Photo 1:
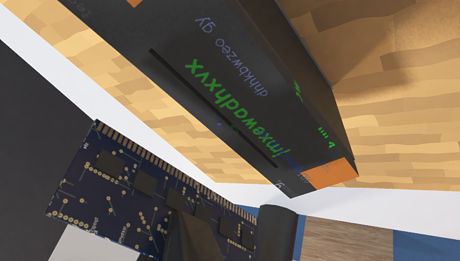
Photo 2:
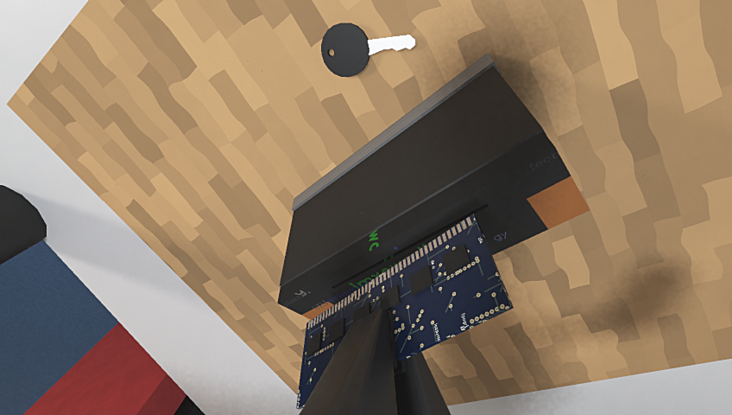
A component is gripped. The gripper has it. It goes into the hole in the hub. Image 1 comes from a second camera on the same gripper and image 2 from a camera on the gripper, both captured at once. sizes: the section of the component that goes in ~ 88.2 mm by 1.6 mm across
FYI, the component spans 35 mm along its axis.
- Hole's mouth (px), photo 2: (400, 251)
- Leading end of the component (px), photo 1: (190, 178)
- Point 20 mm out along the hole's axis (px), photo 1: (224, 156)
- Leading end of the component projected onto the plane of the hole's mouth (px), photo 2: (375, 232)
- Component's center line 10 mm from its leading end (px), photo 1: (186, 199)
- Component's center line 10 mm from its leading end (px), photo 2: (379, 299)
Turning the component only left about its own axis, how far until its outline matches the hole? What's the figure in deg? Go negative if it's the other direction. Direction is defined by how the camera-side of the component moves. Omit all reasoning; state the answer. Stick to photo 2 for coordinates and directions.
-5
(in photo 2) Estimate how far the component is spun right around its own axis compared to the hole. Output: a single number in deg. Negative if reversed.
-5
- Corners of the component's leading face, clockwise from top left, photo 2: (309, 320), (467, 216), (470, 219), (312, 321)
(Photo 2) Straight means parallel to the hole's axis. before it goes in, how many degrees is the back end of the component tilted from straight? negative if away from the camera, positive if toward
+3°
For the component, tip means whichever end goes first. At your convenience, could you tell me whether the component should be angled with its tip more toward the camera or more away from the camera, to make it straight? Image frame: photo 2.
Toward
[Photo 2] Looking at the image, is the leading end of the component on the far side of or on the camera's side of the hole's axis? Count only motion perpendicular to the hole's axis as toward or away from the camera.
Camera's side
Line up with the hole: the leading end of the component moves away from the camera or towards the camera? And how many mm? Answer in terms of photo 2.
Away, 14 mm
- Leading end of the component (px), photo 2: (378, 277)
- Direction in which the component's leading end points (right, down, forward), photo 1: [0.08, -0.73, 0.68]
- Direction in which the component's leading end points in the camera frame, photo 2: [-0.02, -0.65, 0.76]
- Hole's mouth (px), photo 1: (225, 120)
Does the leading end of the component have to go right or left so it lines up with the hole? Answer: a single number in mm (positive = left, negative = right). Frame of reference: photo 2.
-10
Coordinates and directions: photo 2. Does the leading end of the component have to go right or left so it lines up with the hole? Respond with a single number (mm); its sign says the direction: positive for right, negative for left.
+10
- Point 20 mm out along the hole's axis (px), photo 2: (405, 288)
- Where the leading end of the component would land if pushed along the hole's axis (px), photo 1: (196, 135)
